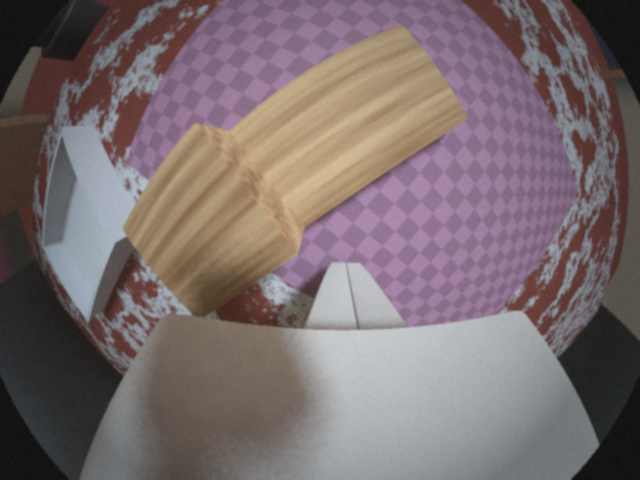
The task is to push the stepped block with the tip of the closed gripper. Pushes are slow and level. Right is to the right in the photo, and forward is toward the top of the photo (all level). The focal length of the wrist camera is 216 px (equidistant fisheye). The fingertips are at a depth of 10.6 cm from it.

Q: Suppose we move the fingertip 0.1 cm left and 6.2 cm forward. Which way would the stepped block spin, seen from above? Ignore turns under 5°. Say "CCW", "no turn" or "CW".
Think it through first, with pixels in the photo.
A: The push goes from (344, 276) to (345, 146).
In the photo, it goes mostly up.
The center of mass is at (262, 180).
The push's line passes right of the center of mass.
Pushing up, right of the center of mass, turns it counterclockwise.
Answer: CCW

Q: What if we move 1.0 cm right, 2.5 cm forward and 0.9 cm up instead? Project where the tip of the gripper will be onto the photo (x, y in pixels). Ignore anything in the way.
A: (372, 236)

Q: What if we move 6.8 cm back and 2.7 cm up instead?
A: (339, 393)

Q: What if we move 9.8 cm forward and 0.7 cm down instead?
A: (346, 73)

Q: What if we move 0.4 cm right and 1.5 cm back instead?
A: (349, 300)
